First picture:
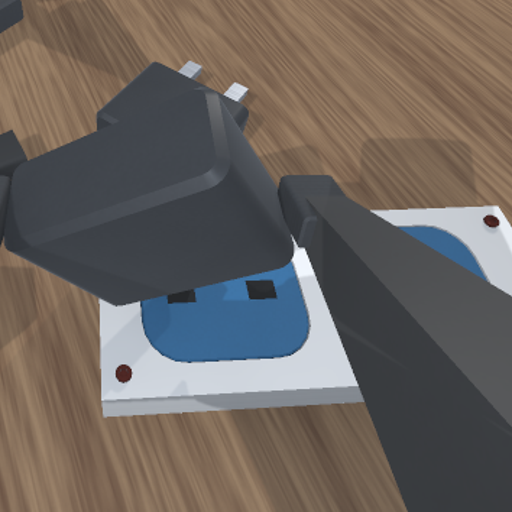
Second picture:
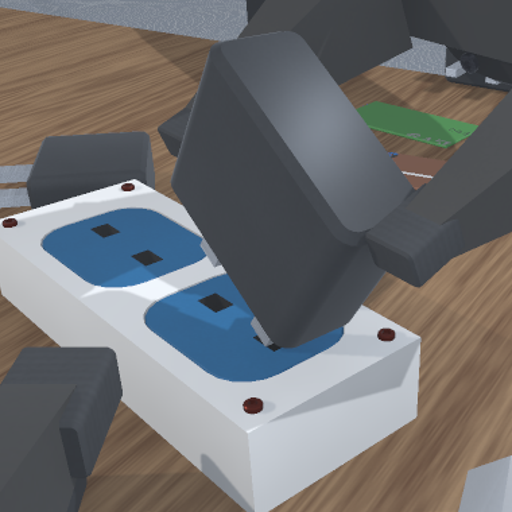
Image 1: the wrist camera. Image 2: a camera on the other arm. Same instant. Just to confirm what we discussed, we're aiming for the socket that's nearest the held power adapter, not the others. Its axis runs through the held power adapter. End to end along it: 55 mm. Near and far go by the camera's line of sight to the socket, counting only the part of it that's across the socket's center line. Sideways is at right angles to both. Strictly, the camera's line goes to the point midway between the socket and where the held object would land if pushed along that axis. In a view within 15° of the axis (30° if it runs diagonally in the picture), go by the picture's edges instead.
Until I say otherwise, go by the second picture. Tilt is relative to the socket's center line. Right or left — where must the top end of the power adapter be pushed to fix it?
It must be pushed to the left.
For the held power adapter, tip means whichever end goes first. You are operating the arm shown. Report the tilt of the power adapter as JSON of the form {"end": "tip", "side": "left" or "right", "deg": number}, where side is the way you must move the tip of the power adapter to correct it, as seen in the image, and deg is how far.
{"end": "tip", "side": "right", "deg": 17.3}
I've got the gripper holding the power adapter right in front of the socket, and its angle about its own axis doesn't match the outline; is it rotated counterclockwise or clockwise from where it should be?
It's rotated 2.2° clockwise from where it should be.
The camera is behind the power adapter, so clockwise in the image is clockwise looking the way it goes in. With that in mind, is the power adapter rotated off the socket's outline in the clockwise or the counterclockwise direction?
It's rotated off in the clockwise direction.
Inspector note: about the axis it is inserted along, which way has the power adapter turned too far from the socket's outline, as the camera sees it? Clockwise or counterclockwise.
clockwise
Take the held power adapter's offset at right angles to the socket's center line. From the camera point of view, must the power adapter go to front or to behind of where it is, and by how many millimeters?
To behind, 2.4 mm
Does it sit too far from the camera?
No.
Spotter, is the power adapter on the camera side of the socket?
Yes
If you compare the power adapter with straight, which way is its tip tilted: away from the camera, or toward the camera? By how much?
Away from the camera, 28.3 degrees
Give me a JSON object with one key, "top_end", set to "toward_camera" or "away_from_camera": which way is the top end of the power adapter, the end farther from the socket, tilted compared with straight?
{"top_end": "toward_camera"}
